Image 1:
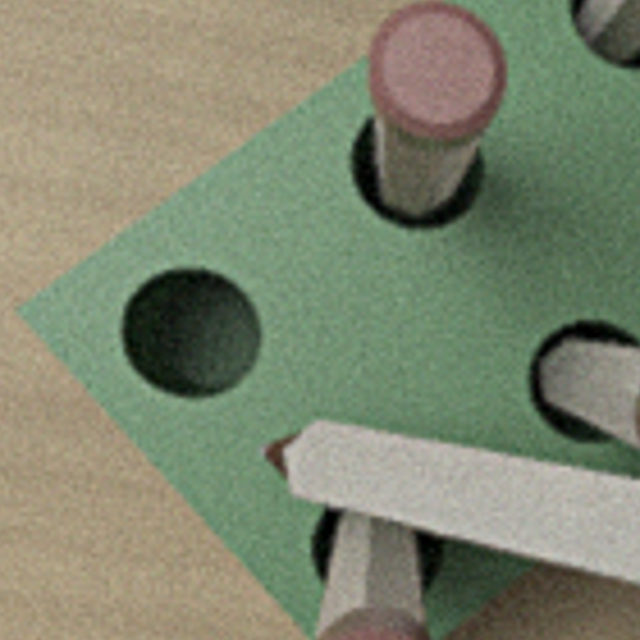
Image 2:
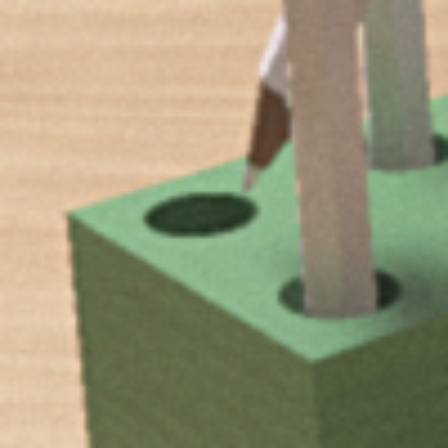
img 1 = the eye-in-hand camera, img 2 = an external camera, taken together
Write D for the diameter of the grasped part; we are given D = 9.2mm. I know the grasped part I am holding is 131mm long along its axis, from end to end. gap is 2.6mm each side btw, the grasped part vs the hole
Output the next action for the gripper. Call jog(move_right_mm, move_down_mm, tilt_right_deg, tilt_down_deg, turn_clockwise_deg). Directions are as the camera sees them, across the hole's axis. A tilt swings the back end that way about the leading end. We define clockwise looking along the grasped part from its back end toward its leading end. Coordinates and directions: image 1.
jog(-7.2, -12.3, -27, -3, 0)
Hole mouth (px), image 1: (191, 333)
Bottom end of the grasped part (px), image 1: (263, 450)
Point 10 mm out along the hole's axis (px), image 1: (183, 334)
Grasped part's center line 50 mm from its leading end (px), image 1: (503, 503)
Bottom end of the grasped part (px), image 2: (245, 189)
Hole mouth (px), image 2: (201, 214)
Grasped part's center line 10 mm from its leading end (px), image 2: (277, 118)
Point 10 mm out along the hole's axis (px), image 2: (194, 137)
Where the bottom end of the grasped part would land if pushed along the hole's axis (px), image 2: (250, 253)
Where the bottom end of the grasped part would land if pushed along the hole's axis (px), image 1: (267, 445)
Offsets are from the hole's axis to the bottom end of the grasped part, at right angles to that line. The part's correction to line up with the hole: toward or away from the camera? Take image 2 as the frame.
Away
